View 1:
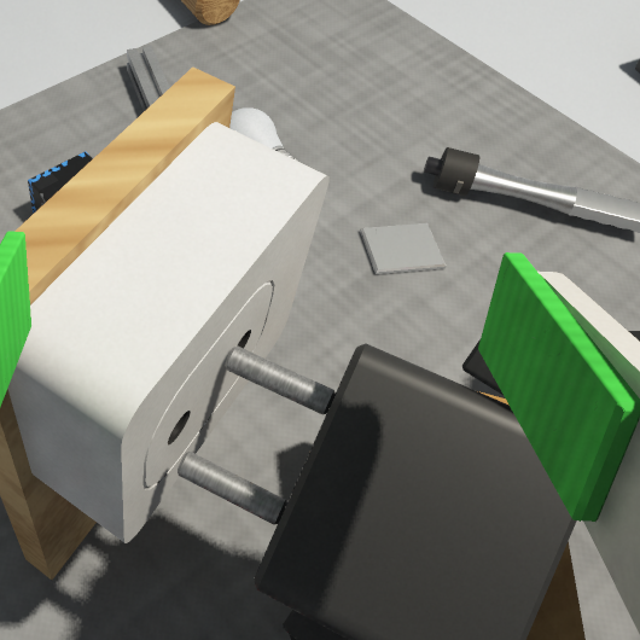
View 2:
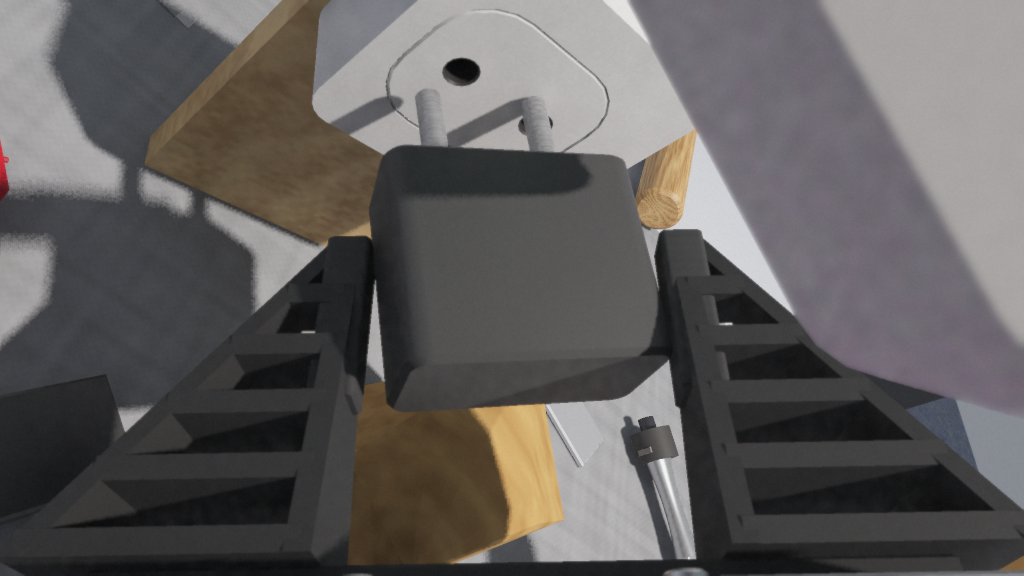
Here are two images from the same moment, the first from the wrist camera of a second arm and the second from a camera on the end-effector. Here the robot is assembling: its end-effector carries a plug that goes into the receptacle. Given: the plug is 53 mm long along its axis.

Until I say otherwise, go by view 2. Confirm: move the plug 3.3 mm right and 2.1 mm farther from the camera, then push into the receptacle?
Not yet. Swing the plug's tail end 5.0 degrees left and 5.5 degrees closer to the camera, pivoting on its leading end. Twist it 31.0 degrees clockwise, as seen from its tail end. Then make that move, and slide it straight in.
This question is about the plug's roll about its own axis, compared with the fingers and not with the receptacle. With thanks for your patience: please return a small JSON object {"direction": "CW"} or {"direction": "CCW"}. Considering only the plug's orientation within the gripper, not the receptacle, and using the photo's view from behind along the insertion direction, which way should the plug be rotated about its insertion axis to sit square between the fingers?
{"direction": "CCW"}
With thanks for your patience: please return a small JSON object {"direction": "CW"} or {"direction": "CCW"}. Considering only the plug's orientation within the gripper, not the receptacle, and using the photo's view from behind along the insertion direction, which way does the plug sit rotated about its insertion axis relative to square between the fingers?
{"direction": "CW"}
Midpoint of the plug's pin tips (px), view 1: (205, 409)
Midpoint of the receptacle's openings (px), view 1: (211, 385)
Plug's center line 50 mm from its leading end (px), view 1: (512, 558)
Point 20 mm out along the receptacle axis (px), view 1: (317, 452)
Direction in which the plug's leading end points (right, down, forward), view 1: [-0.88, -0.39, 0.28]
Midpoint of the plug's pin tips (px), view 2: (481, 98)
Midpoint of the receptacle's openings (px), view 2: (500, 99)
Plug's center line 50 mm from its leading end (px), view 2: (528, 366)
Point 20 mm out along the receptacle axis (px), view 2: (507, 189)
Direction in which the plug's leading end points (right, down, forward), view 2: [-0.15, -0.89, 0.43]
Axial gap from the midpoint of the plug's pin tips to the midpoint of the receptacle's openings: 1.4 mm
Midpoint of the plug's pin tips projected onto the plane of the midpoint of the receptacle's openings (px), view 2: (480, 92)
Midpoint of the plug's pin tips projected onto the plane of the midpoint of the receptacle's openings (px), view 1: (198, 404)
